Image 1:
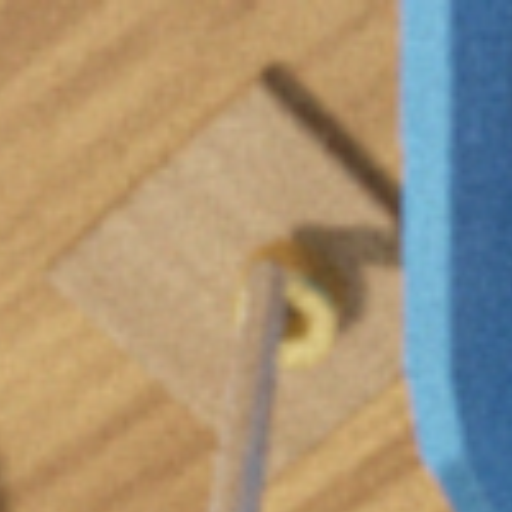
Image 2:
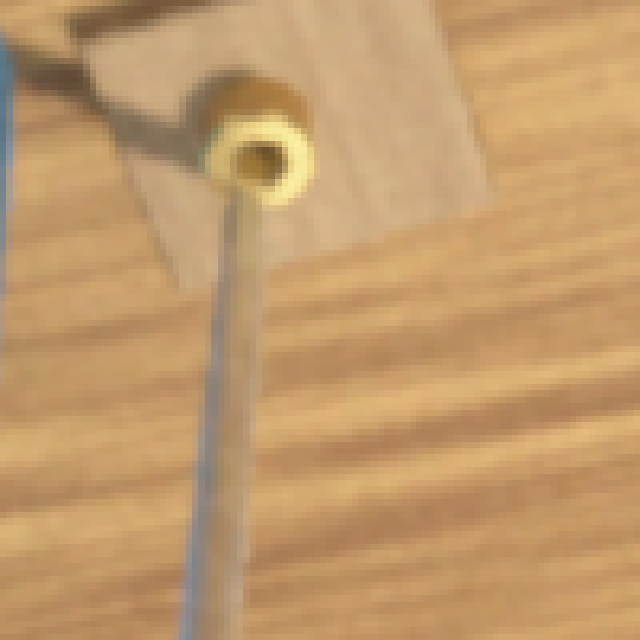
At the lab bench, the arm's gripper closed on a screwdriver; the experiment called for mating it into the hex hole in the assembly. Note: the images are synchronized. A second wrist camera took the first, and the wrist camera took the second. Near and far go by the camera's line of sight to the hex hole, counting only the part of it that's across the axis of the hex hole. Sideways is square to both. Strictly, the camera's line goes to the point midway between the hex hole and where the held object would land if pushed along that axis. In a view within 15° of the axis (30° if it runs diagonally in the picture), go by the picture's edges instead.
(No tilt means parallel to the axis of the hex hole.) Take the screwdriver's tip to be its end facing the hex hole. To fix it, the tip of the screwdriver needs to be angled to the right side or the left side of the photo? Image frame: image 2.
It needs to be angled to the left side.

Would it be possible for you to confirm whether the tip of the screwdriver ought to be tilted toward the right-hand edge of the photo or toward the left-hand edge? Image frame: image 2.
It ought to be tilted toward the left-hand edge.

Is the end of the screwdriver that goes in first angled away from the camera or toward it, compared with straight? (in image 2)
away

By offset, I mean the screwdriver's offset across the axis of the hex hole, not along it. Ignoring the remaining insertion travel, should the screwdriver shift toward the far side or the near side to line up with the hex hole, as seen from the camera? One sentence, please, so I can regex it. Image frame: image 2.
It should shift toward the near side.

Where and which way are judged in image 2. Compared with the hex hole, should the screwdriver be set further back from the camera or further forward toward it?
Further forward

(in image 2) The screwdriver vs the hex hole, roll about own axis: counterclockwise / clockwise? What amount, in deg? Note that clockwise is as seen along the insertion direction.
Unclear from this view: probably between 5° clockwise and 25° counterclockwise. A closer look or another angle would help.
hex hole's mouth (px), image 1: (283, 322)
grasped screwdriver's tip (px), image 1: (267, 277)
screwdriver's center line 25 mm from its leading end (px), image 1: (239, 487)
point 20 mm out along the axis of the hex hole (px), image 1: (232, 481)
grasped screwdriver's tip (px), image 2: (247, 211)
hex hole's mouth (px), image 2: (260, 164)
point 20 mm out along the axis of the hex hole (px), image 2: (273, 347)
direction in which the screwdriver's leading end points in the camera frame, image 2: [0.10, -0.52, 0.85]
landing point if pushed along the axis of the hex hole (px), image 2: (247, 209)
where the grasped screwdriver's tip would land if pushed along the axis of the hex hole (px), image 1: (268, 275)

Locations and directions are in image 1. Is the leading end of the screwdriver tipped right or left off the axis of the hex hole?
left

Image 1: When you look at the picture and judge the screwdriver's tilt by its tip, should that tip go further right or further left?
The tip should go further right.
